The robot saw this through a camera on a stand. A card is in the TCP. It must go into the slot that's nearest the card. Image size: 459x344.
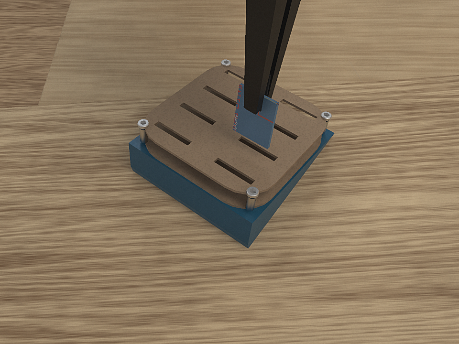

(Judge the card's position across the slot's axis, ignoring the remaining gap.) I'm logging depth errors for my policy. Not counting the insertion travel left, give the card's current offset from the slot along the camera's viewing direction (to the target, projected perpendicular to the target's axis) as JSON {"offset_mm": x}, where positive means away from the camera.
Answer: {"offset_mm": -3}
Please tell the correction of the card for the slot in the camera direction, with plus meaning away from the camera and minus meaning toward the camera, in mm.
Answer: +3 mm
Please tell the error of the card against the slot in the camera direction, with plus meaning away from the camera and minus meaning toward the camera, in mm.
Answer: -3 mm
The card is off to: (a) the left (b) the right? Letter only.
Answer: a
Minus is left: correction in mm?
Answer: 5 mm
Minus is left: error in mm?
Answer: -5 mm
